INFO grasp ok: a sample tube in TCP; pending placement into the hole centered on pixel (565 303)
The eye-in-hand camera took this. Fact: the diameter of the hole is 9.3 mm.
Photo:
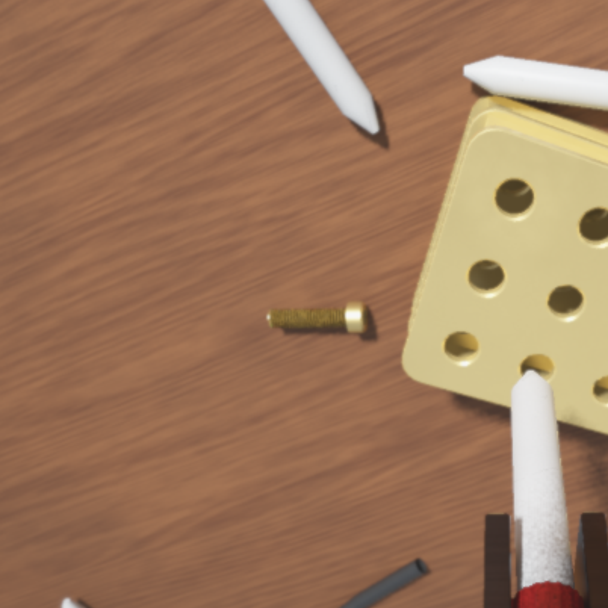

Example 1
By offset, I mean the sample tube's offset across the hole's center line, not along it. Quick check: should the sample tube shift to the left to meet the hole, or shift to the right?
It should shift to the right.

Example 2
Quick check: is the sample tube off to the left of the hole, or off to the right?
It's off to the left.

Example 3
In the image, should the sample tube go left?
No

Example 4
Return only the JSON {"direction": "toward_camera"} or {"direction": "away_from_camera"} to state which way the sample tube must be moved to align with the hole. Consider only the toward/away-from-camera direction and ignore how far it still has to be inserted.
{"direction": "away_from_camera"}

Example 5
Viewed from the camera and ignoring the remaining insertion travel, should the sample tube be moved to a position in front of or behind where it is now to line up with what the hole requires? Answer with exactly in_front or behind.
behind

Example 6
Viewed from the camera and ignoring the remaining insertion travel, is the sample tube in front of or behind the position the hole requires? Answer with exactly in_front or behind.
in_front
